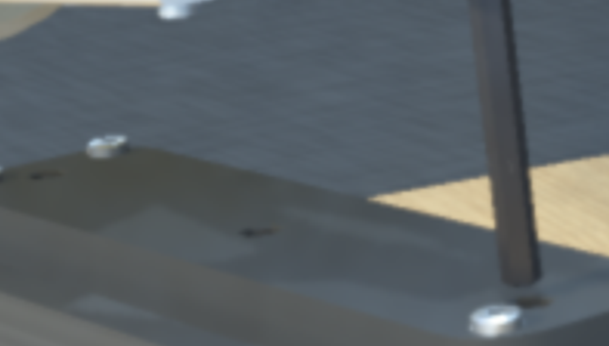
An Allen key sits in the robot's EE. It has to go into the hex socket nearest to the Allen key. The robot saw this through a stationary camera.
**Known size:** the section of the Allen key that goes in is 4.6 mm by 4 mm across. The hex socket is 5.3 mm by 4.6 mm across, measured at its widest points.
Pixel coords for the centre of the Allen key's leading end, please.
(522, 281)
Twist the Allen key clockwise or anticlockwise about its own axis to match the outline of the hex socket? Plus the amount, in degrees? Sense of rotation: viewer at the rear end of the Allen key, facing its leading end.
Can't tell exactly from this view: probably between 26° clockwise and 9° anticlockwise. I'd look again from closer, or from another side.
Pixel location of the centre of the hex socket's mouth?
(530, 302)
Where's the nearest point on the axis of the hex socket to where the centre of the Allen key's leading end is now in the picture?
(528, 283)
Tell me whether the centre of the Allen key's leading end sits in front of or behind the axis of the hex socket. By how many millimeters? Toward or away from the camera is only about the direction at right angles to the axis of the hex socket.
1.0 mm behind
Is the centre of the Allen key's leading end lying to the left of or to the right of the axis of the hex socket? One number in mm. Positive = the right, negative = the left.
-0.7
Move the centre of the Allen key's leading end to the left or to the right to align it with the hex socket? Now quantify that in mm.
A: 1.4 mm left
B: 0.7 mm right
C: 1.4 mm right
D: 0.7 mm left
B
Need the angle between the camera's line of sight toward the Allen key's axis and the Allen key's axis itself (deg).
74
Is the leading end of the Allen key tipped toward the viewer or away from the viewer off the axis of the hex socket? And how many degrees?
1° away
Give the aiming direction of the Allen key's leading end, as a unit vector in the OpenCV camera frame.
[0.09, 0.95, 0.30]
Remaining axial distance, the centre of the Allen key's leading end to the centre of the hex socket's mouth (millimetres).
2.2 mm
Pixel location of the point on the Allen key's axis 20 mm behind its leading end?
(501, 107)
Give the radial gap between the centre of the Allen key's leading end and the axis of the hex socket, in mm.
1.2
